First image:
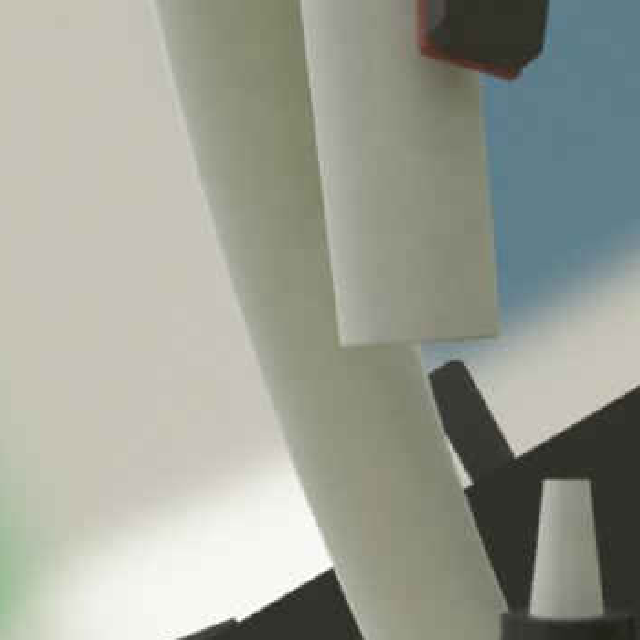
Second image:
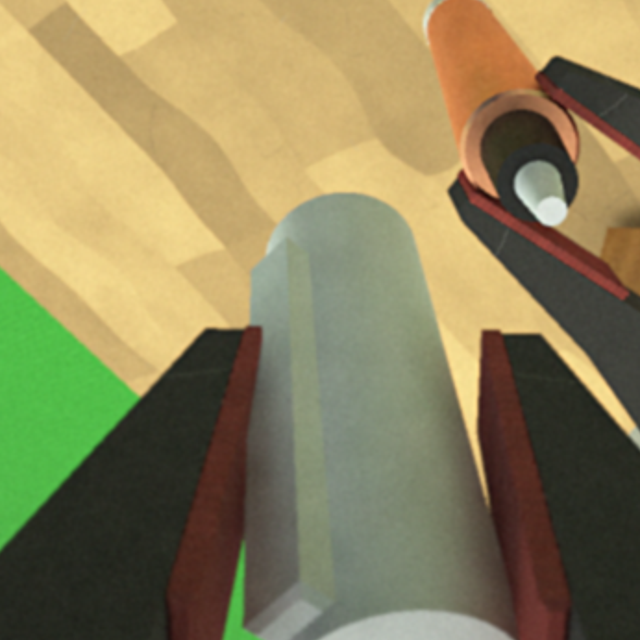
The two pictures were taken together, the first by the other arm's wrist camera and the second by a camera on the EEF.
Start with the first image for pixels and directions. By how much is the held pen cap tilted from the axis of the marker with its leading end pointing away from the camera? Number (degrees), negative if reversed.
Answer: 10
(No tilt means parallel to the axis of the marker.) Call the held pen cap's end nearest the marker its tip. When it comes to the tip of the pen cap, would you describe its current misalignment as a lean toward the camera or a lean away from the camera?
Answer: Away
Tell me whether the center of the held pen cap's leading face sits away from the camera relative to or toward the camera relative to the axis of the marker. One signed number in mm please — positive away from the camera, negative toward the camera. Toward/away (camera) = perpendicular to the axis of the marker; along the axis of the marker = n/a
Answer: 18.7
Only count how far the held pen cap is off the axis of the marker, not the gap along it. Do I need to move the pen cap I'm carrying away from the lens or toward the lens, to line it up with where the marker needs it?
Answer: I need to move it toward the lens.
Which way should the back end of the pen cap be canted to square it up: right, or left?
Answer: It should be canted right.
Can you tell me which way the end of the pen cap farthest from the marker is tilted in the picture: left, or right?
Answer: Left
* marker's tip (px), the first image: (566, 480)
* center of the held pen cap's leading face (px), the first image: (422, 342)
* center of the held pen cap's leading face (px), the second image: (341, 257)
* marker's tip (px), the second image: (551, 211)
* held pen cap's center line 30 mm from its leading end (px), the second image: (374, 497)
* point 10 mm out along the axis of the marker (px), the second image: (569, 246)
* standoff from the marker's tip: 12.8 mm
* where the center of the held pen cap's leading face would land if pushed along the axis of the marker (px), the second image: (346, 211)
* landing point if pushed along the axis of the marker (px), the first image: (423, 486)
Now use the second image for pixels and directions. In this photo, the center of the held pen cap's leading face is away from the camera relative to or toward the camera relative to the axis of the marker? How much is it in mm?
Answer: toward, 4.4 mm
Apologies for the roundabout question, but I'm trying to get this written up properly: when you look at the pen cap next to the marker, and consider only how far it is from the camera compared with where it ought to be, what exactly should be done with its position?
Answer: Move it farther from the camera
